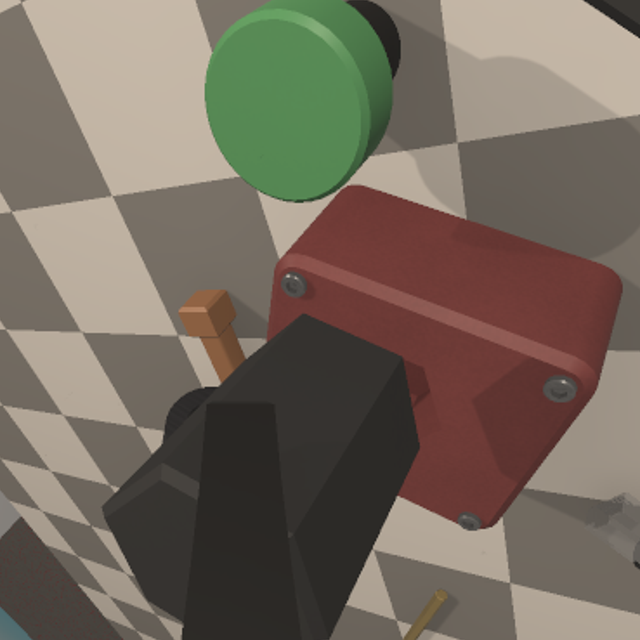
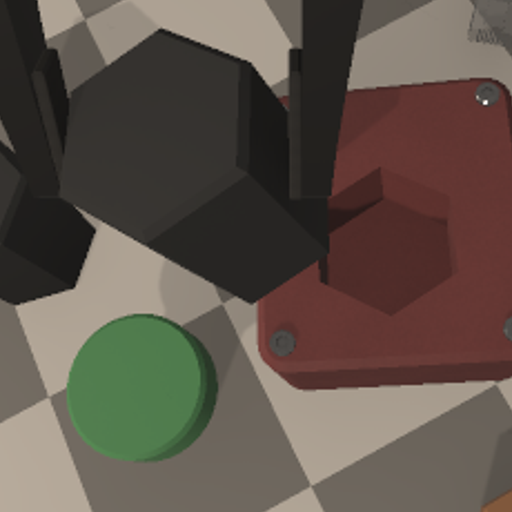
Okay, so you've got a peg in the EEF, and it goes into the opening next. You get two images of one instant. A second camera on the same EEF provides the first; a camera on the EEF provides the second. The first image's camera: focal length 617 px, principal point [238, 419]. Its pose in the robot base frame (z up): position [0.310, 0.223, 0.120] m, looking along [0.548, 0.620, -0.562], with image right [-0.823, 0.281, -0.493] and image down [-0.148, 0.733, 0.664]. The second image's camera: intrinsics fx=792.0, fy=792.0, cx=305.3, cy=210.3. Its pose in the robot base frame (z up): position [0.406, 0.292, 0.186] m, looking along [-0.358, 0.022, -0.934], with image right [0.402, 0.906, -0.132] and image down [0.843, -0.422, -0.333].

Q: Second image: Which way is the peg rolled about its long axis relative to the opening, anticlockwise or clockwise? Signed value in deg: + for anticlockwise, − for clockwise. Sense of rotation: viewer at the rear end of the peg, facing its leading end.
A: -2

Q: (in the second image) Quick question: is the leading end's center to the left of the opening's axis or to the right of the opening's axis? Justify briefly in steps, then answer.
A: Leading end at [255, 218], opening at [385, 238]
Gap along the axis ≈ 24.0 mm
Pushed straight in, it lands at [278, 256]
Its miss has a component of 107.0 px to the left
Scale that way ≈ 4.88 px/mm
Offset = 107.0 / 4.88 = 21.9 mm
So: left

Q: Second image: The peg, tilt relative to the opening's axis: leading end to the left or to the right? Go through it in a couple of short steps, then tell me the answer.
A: Leading end at [255, 218]
30 mm back along its center line: [181, 154]
If it were straight, that would be at [215, 150]
The difference has a component of 34.1 px to the left
At about 6.98 px/mm, that's 34.1 / 6.98 = 4.9 mm
Its rear end leans asin(4.9 / 30) = 9° that way, so its leading end points to the right
So: right

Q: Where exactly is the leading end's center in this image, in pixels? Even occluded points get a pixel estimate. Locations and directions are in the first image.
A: [330, 399]

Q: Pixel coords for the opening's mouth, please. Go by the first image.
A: [368, 398]

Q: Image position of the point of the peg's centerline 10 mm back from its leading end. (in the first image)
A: [305, 434]

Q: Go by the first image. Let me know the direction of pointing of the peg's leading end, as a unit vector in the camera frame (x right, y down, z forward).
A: [0.48, -0.55, 0.69]

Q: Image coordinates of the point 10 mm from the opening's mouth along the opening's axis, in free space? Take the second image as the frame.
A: [383, 223]

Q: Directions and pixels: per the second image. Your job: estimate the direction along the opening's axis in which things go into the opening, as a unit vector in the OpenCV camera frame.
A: [0.13, 0.33, 0.93]

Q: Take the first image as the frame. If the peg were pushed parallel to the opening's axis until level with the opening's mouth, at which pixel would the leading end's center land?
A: [383, 314]
